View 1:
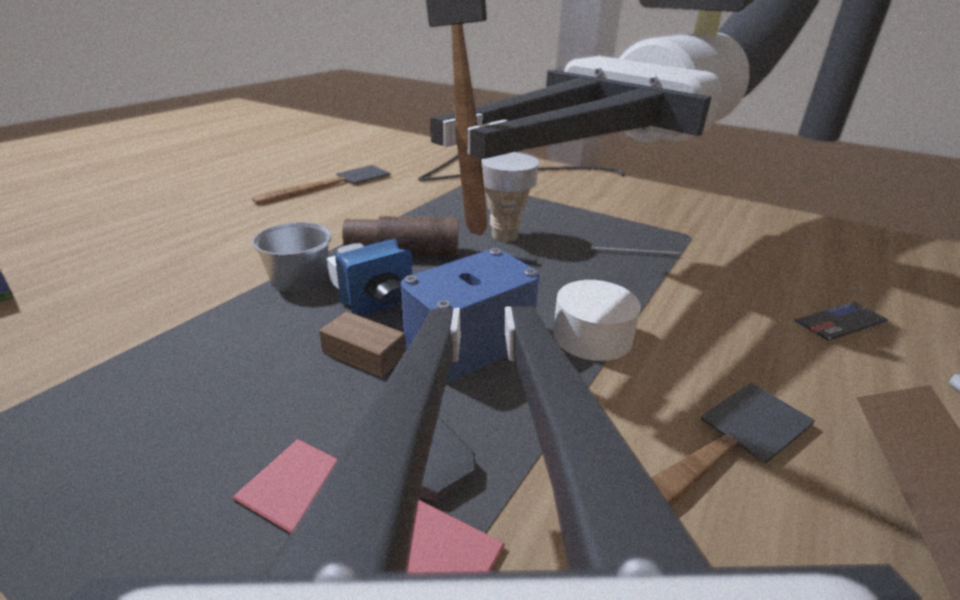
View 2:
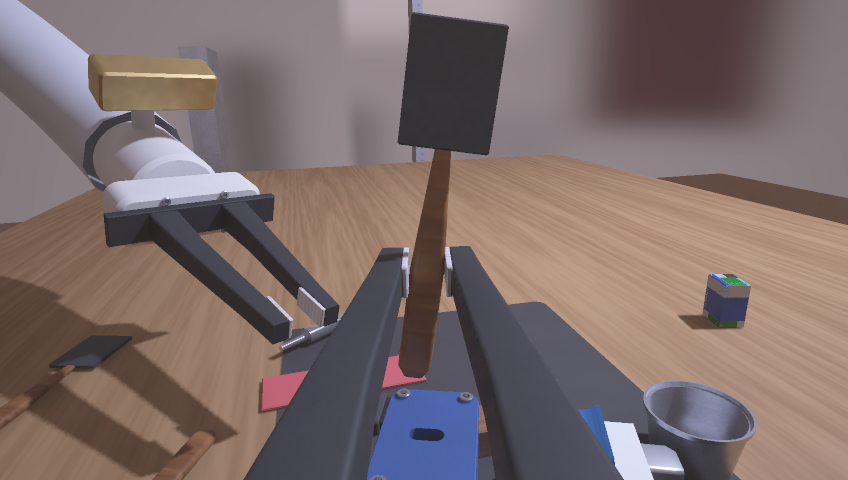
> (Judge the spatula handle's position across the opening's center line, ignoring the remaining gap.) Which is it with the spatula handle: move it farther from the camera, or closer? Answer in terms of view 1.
Move it farther from the camera, 3.5 mm.
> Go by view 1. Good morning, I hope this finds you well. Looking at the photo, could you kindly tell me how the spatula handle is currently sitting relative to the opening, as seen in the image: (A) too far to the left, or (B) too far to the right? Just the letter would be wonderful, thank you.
B
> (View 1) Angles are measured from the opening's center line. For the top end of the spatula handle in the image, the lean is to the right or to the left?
left
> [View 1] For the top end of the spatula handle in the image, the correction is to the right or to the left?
right
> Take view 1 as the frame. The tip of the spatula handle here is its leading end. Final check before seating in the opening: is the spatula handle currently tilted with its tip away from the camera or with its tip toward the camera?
It is tilted with its tip 4.9° toward the camera.
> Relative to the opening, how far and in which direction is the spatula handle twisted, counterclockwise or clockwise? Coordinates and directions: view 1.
It's twisted 7.5° counterclockwise.
